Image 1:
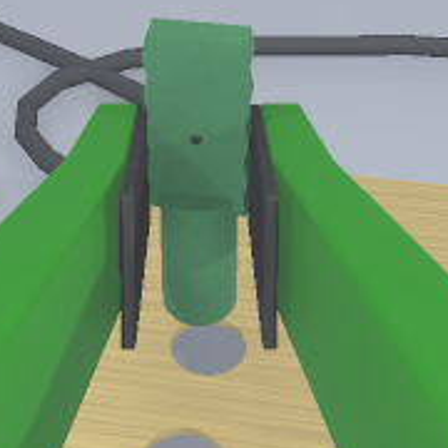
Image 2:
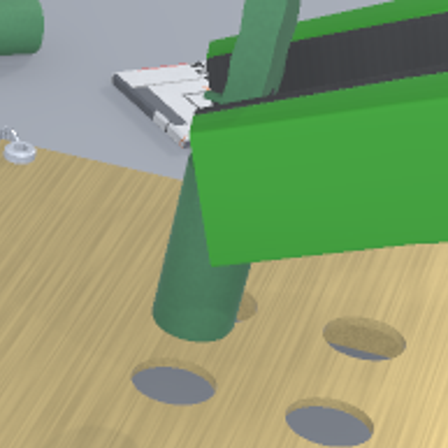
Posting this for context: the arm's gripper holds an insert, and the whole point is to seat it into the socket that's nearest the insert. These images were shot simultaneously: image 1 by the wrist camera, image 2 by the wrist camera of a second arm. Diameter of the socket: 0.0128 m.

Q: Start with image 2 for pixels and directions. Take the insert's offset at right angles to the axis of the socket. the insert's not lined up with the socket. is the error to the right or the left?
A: to the right

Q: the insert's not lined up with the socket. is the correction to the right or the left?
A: to the left

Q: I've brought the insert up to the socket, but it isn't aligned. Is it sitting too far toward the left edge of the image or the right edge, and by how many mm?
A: The right edge, 1 mm

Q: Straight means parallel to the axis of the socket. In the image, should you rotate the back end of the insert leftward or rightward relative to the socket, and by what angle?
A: Leftward, 2°

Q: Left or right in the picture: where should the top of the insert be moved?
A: Left

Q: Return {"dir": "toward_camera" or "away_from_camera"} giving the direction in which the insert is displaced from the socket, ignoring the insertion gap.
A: {"dir": "toward_camera"}

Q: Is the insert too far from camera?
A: No

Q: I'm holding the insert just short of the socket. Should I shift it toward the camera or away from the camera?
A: I should shift it away from the camera.
